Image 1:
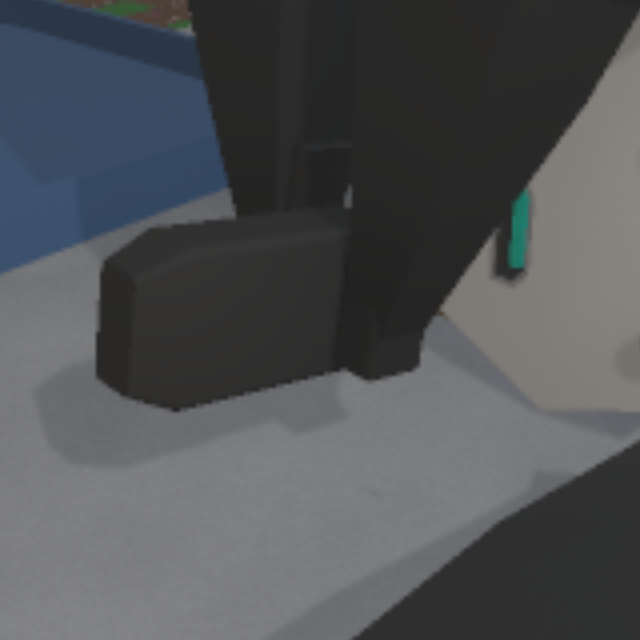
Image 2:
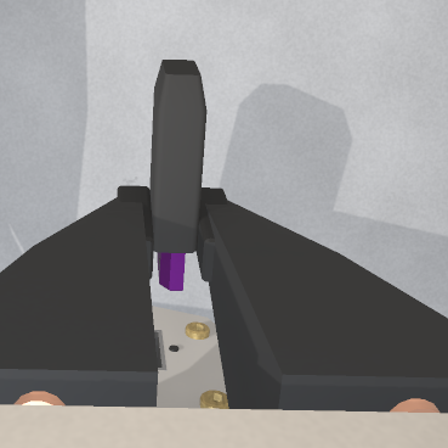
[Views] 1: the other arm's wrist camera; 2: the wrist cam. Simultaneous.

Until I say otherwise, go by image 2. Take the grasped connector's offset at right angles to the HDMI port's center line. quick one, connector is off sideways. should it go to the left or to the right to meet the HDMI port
to the left
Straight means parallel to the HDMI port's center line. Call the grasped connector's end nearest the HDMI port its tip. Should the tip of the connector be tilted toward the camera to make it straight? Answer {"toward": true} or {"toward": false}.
{"toward": true}
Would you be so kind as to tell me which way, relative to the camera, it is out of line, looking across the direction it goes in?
Away from the camera
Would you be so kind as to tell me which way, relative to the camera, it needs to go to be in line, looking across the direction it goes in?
Toward the camera
